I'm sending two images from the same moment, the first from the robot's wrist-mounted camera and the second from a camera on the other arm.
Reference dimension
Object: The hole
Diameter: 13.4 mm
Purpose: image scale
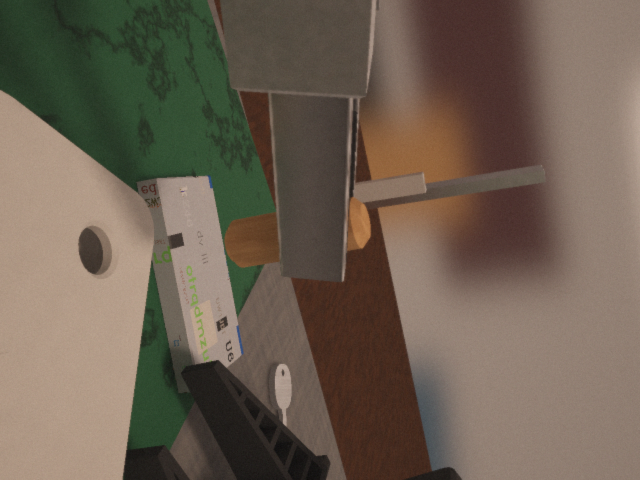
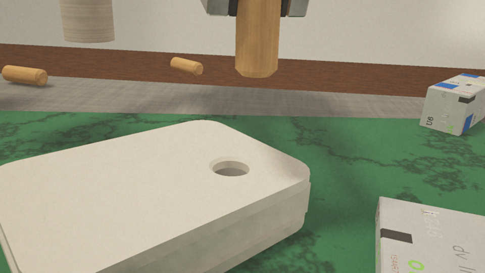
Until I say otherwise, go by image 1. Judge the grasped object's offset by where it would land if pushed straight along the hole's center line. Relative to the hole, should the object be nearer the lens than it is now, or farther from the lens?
Nearer
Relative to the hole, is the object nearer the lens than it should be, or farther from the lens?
Farther
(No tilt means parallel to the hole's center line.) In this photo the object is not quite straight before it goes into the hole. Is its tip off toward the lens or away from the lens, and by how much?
Away from the lens, 1.8°
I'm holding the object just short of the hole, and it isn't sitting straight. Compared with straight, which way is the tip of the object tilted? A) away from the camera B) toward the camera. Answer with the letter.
A
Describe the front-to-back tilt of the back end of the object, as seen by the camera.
Leaning toward the camera
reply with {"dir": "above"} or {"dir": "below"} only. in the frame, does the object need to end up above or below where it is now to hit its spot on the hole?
{"dir": "above"}
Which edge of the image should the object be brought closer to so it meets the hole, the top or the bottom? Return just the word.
top
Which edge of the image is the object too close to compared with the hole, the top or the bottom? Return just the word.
bottom
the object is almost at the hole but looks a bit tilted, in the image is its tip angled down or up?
its tip is angled down.
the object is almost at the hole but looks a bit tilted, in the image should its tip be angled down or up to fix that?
its tip should be angled up.
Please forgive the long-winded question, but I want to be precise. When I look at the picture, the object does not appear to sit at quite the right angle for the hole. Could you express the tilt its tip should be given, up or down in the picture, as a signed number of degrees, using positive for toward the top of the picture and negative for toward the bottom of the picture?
+1.6°
